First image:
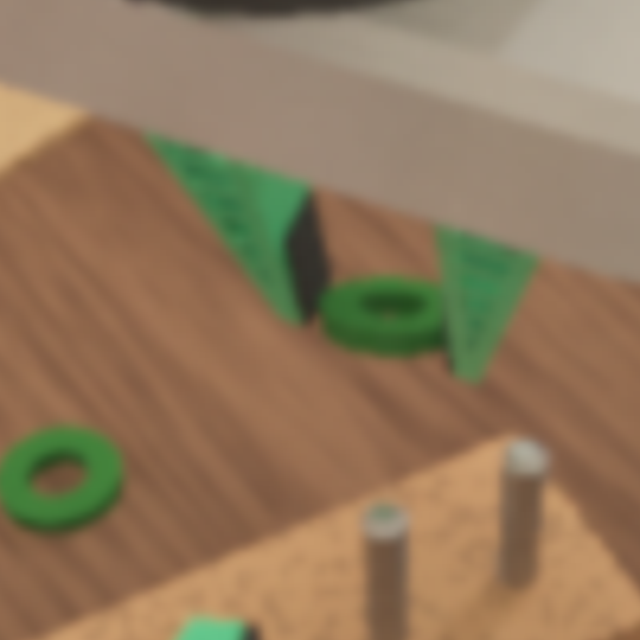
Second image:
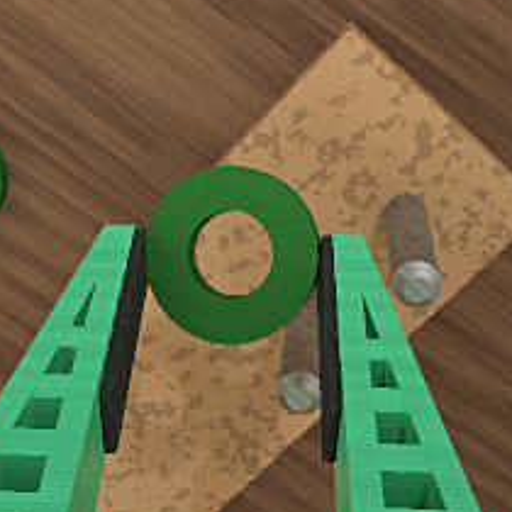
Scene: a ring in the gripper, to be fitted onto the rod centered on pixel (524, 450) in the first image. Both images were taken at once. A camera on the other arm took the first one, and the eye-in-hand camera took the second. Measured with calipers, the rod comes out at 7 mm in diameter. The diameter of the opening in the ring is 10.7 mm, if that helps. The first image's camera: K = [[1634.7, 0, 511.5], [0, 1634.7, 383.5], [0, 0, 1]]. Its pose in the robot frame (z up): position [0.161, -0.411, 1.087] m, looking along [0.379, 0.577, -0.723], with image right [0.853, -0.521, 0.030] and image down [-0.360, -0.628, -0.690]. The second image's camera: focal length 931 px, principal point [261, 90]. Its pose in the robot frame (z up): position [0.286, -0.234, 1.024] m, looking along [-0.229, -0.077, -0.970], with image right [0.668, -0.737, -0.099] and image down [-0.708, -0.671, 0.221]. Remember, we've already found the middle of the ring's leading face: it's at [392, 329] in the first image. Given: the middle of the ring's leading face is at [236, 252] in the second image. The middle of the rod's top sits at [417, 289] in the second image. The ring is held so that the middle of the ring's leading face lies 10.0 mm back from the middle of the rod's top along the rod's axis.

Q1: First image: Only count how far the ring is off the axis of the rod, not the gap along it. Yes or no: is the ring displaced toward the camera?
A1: No
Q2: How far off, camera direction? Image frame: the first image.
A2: 15.3 mm too far from the camera.
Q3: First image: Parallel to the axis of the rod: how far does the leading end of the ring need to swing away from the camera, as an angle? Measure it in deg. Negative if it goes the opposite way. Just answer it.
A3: 21
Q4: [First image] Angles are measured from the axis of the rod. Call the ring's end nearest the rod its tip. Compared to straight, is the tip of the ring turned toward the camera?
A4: Yes
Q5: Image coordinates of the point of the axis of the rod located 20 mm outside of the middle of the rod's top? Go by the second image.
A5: [427, 363]
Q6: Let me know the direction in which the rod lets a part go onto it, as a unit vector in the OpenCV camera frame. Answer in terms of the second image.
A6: [0.10, -0.22, 0.97]
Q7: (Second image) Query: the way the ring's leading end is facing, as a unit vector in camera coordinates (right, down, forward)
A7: [0.16, 0.14, 0.98]
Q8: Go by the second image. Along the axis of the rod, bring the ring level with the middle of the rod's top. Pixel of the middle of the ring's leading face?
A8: [245, 224]
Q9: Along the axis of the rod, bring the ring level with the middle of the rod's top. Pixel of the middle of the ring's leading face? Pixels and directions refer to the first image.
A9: [393, 375]
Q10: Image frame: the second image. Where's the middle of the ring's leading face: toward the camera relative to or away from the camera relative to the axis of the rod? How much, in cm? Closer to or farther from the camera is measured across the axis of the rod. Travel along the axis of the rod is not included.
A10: toward, 0.75 cm
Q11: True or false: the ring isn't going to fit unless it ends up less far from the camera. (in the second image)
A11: False
